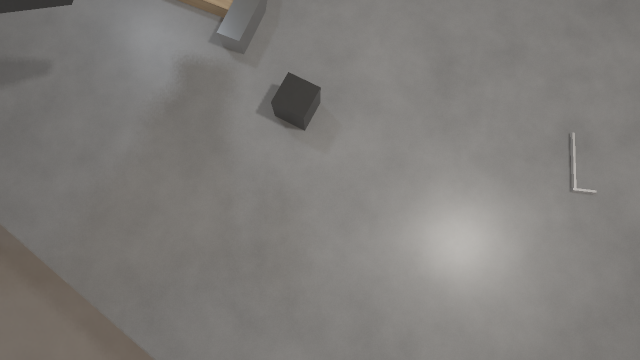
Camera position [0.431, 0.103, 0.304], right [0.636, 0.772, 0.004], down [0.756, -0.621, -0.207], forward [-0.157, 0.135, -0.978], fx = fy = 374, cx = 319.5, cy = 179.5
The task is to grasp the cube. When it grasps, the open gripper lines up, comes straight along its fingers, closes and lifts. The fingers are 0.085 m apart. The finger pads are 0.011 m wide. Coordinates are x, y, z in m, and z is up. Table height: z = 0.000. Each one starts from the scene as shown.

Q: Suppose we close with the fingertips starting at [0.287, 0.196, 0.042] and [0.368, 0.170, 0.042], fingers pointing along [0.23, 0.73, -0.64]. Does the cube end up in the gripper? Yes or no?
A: No

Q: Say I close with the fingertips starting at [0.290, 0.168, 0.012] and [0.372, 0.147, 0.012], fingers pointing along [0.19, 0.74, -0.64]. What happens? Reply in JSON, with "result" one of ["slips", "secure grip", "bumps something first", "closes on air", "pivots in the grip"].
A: {"result": "slips"}

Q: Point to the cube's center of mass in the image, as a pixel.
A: [296, 102]
